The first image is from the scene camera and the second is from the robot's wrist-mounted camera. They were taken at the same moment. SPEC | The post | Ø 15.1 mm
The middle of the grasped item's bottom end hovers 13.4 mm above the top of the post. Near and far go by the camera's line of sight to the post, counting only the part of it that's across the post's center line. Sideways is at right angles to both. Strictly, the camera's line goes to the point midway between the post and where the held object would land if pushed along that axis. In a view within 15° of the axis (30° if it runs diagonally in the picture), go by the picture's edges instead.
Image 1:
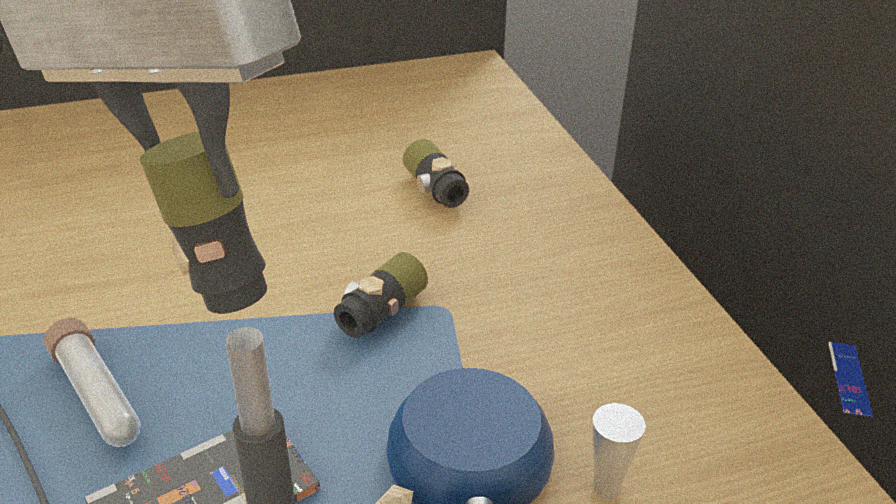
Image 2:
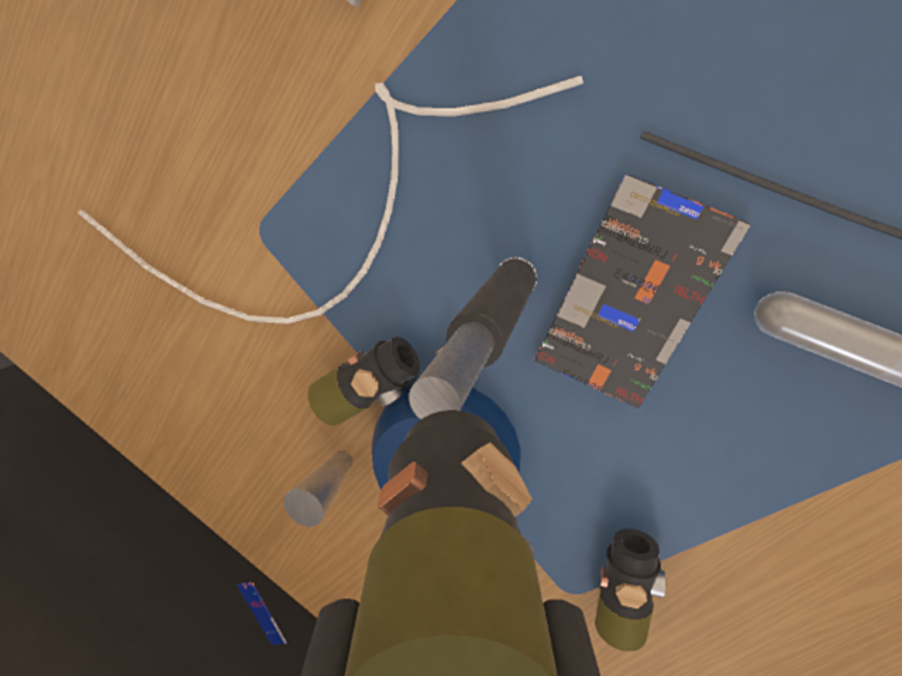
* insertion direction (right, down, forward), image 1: [-0.01, 0.80, 0.60]
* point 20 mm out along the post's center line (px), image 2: [410, 437]
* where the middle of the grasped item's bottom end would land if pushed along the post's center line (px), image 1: [241, 321]
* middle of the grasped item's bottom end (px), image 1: [237, 296]
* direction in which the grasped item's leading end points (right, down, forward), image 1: [0.21, 0.86, 0.46]
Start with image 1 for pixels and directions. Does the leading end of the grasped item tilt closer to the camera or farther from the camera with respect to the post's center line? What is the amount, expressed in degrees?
closer, 12 degrees
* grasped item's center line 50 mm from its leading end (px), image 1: [196, 186]
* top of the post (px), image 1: [244, 339]
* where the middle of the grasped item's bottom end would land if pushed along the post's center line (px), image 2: [464, 427]
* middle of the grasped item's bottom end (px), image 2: [451, 453]
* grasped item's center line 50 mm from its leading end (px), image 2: [451, 618]
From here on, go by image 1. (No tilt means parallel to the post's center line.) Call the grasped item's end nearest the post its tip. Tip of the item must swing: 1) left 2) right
1
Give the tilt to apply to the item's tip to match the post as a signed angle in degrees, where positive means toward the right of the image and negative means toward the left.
-10°
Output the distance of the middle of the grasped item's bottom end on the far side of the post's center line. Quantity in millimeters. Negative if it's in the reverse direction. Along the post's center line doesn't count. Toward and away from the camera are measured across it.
11.5
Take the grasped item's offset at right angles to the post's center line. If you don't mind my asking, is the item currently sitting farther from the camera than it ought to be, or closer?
farther
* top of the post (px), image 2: [434, 401]
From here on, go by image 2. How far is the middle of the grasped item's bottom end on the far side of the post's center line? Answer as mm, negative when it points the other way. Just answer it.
2.6
